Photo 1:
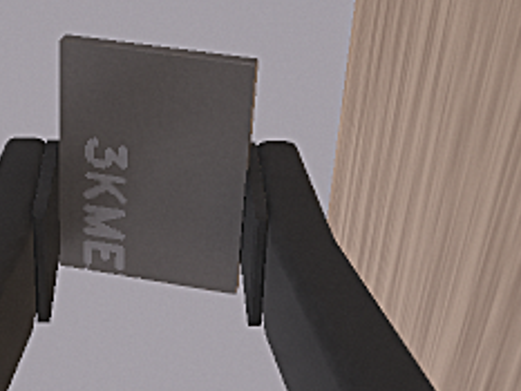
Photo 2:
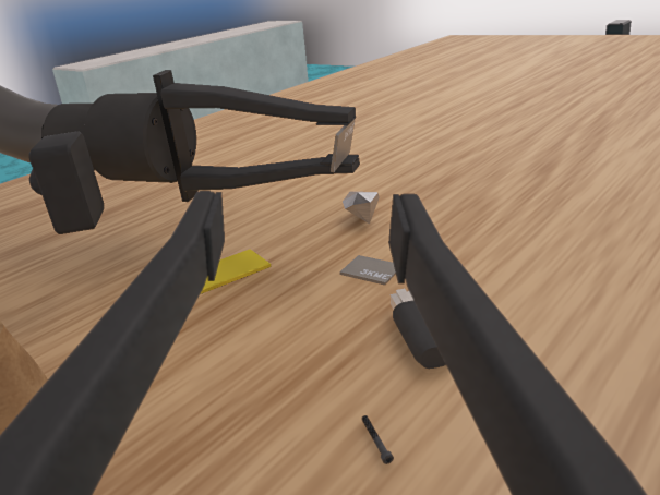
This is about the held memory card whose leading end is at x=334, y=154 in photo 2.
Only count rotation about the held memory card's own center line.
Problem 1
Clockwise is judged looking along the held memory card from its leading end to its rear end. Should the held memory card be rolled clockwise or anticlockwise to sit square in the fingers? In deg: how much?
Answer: 14° anticlockwise
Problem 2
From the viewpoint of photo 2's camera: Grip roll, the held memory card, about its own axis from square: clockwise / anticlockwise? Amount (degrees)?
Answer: 14° clockwise
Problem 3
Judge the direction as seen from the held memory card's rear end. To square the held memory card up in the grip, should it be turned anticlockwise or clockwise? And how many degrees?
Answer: 14° clockwise
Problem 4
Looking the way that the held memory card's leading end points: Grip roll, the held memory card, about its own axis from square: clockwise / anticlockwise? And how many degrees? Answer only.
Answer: 14° anticlockwise
